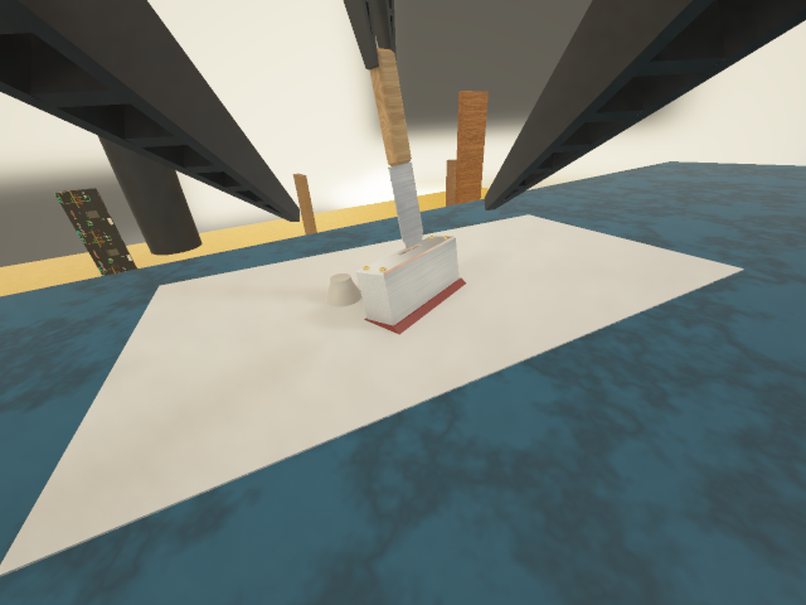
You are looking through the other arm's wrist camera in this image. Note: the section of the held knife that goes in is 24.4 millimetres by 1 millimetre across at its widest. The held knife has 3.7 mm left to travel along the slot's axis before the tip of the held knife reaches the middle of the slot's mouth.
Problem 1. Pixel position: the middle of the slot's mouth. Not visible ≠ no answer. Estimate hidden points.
(409, 249)
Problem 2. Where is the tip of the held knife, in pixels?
(414, 245)
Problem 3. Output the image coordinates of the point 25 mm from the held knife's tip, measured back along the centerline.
(408, 212)
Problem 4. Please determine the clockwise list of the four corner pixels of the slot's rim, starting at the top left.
(397, 254), (417, 244), (420, 244), (400, 254)
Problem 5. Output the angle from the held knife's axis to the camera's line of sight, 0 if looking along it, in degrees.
75.2
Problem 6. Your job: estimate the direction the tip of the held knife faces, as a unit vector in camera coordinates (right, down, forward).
[0.19, 0.89, 0.42]
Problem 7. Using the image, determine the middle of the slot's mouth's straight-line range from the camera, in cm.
24.5 cm
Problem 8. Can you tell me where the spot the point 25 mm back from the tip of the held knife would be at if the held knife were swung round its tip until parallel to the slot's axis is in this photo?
(409, 212)
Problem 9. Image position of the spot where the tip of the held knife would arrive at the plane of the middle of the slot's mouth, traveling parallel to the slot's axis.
(415, 249)
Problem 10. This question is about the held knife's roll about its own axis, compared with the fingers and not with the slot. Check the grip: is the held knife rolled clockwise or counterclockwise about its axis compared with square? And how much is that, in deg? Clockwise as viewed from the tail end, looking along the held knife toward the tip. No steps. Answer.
14.3 degrees clockwise
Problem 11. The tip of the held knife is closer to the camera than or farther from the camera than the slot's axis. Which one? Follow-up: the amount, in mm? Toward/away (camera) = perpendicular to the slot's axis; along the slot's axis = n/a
Hard to tell from this view: somewhere between 7.0 mm closer and 10.0 mm farther. I'd look again from closer, or from another side.
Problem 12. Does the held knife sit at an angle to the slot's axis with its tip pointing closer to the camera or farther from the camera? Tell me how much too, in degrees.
1.1 degrees farther
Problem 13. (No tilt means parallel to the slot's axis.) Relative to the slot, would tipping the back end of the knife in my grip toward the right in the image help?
Yes
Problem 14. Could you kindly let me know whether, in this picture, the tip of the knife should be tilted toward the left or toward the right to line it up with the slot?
The tip should be tilted toward the left.
